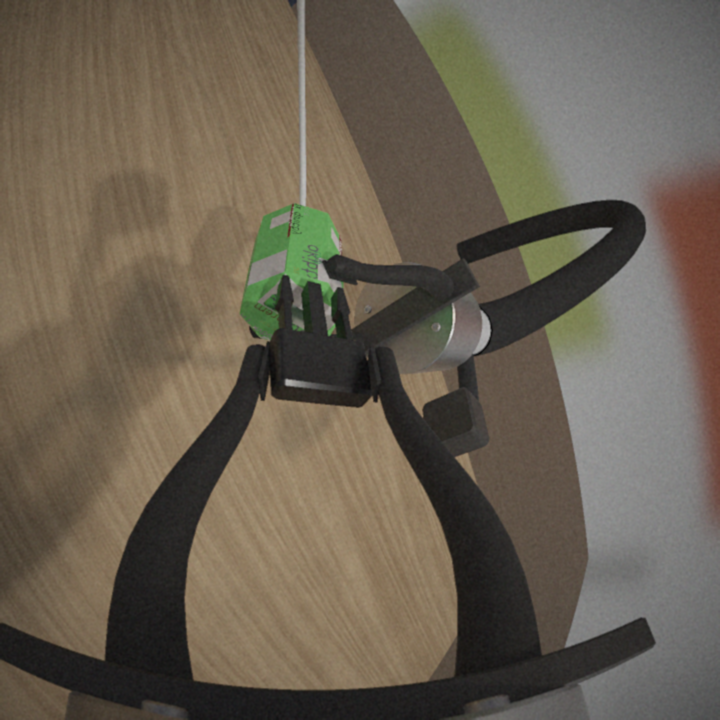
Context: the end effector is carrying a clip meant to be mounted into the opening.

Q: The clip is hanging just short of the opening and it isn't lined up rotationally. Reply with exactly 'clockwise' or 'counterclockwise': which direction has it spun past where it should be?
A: counterclockwise
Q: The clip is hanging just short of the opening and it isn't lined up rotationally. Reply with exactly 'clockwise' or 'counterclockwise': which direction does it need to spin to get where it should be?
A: clockwise
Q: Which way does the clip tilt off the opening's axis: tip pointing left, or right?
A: Left
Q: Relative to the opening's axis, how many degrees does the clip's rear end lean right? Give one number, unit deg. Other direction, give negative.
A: 6
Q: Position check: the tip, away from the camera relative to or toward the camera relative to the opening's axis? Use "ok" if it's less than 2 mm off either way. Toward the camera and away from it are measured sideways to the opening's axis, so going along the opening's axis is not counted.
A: Toward
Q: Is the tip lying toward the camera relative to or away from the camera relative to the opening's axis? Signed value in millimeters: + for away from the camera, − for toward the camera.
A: -16
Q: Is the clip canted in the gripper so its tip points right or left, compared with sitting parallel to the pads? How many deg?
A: Left, 7°
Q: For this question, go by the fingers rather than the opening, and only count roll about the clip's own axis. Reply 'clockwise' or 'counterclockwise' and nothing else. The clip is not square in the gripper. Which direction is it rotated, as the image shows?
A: clockwise
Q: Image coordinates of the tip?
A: (310, 287)
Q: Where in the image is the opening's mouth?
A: (295, 314)
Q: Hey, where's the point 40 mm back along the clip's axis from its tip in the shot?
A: (323, 390)
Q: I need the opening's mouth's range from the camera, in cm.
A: 14.1 cm
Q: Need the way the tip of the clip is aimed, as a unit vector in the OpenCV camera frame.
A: [-0.16, -0.80, 0.58]
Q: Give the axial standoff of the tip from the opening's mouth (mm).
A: 3 mm
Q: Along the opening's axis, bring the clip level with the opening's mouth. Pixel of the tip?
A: (310, 282)
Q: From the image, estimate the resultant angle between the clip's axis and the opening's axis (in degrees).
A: 6°
